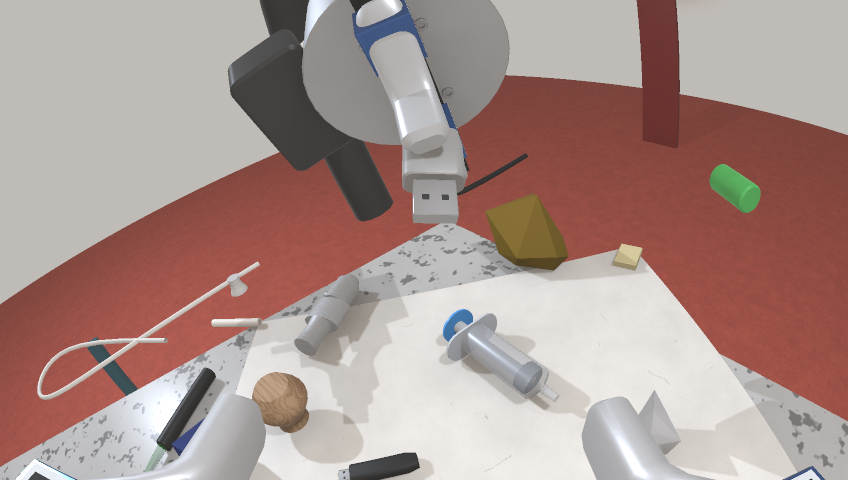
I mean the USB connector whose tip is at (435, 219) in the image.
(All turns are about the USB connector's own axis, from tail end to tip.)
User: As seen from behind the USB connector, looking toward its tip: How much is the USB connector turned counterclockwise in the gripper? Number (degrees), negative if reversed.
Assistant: +22

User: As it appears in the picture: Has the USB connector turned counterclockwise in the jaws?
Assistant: No

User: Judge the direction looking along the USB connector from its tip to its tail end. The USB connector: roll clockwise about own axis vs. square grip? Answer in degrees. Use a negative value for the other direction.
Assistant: +22

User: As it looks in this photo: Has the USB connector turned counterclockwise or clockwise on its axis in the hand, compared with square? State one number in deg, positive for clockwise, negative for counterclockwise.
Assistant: +22

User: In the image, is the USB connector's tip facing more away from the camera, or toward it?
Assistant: Toward
